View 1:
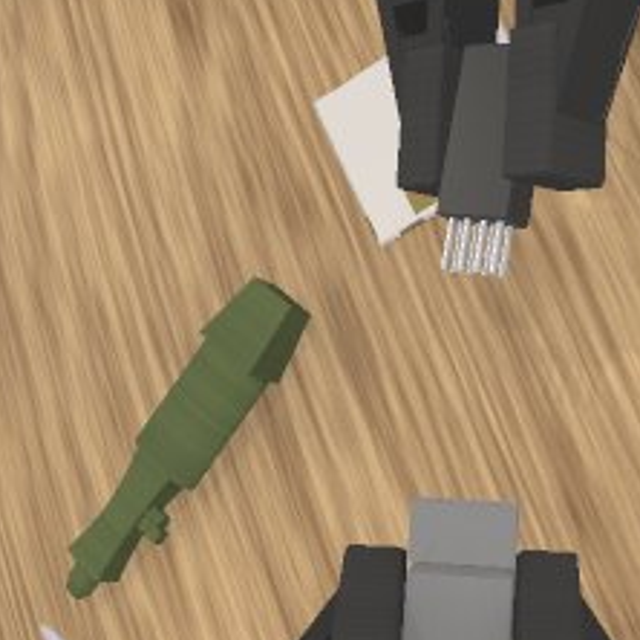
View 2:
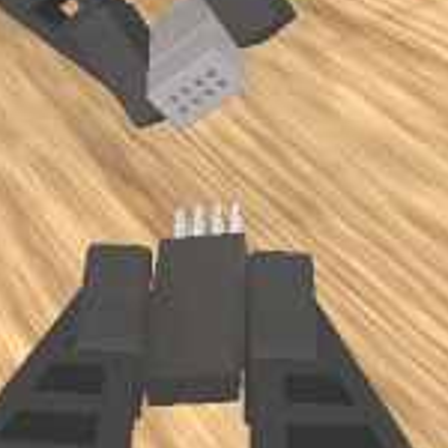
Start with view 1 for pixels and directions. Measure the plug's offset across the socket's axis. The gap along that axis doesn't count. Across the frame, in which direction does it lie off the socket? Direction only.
left
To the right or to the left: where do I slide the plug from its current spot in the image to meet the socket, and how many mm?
To the right, 1 mm
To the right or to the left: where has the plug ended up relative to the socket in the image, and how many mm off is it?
To the left, 1 mm
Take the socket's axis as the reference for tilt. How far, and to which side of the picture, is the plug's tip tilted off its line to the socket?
6° to the left
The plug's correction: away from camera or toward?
Toward the camera.
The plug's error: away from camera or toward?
Away from the camera.
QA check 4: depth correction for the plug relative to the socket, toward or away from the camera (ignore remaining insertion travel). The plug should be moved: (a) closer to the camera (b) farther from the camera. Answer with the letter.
a
